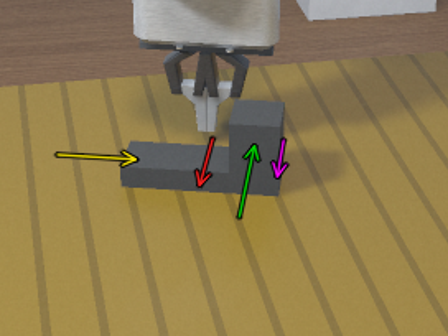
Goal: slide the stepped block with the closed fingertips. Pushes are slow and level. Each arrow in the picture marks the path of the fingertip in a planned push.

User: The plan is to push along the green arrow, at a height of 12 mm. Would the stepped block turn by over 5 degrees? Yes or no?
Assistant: Yes
